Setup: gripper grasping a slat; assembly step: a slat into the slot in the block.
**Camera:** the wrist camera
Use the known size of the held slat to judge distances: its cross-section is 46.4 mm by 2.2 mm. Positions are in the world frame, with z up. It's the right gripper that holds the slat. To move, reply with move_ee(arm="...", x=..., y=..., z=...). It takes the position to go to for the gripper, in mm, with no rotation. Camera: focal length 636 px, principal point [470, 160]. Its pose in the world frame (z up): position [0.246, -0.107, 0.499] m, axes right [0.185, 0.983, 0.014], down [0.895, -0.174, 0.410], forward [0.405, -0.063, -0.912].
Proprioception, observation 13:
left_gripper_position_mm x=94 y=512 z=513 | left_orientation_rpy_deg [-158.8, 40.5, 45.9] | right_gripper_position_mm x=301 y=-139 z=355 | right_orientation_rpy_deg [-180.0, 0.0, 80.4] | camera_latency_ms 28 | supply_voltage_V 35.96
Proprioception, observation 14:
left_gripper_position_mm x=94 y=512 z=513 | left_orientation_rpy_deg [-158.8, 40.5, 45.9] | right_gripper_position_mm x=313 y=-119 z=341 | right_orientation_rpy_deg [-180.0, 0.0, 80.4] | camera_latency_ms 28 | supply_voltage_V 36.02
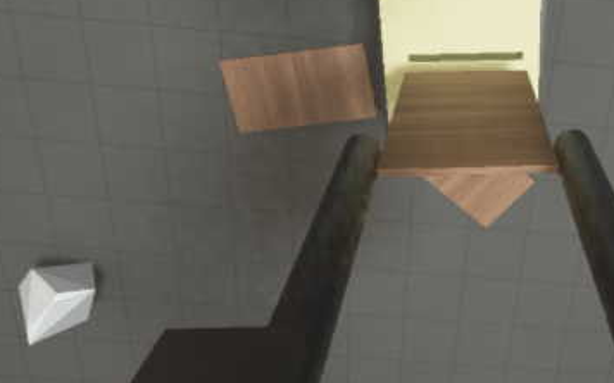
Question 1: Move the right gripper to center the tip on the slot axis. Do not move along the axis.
move_ee(arm="right", x=313, y=-119, z=341)
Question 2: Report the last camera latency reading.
28 ms
